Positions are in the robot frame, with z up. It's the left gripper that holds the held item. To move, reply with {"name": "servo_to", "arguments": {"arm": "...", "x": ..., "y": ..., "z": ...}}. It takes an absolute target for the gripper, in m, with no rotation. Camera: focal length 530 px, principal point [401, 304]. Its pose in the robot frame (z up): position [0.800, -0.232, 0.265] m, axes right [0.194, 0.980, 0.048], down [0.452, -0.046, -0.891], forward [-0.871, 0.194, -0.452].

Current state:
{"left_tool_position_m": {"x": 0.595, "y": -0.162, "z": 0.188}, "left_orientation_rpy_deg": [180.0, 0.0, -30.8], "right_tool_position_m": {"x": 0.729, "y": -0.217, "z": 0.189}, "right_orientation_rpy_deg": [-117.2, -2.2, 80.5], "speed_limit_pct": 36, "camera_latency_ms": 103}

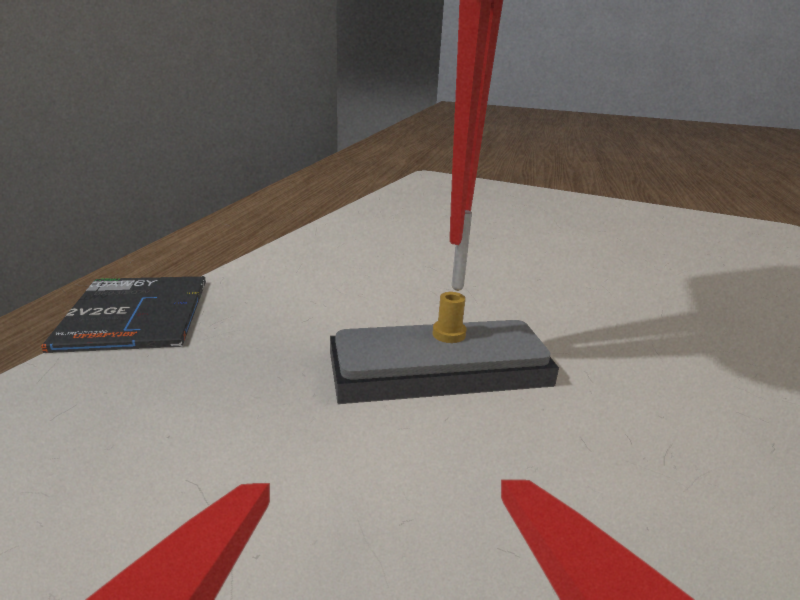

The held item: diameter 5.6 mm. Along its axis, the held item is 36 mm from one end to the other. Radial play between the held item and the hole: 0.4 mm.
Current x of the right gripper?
0.729

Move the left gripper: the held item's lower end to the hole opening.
{"name": "servo_to", "arguments": {"arm": "left", "x": 0.595, "y": -0.164, "z": 0.185}}
